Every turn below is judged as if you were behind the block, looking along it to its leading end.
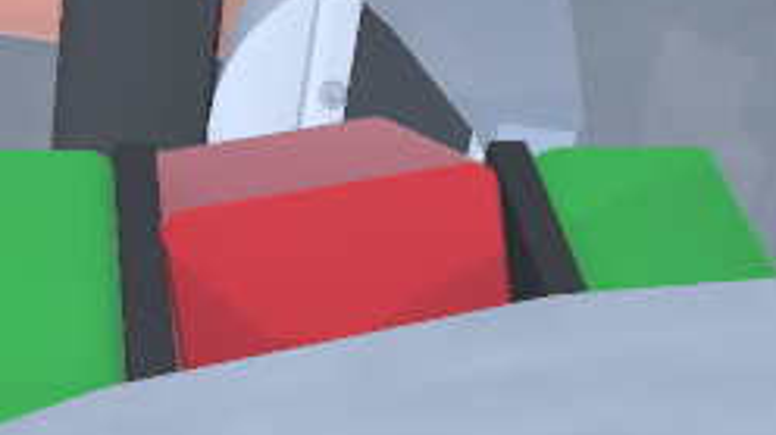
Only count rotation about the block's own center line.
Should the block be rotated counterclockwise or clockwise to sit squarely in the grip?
Clockwise
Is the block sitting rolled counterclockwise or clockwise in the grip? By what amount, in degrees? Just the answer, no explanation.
Counterclockwise, 9°
